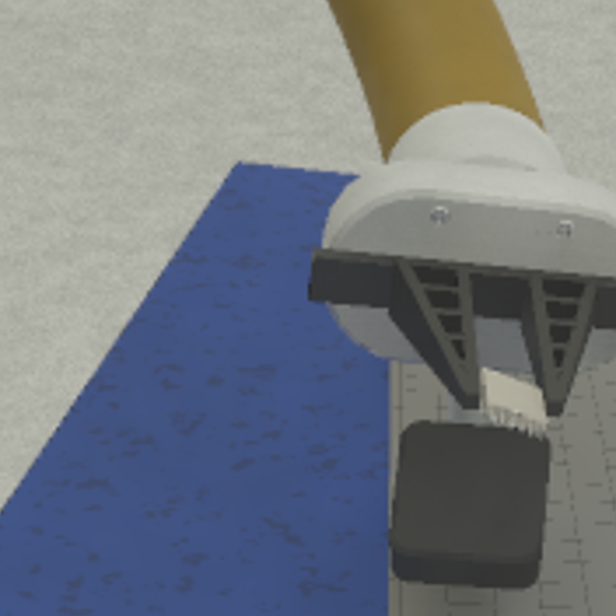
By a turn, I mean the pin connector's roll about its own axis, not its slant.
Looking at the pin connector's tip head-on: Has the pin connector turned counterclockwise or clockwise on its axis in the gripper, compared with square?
clockwise

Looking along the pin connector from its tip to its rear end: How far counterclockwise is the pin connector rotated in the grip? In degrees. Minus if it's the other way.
-18
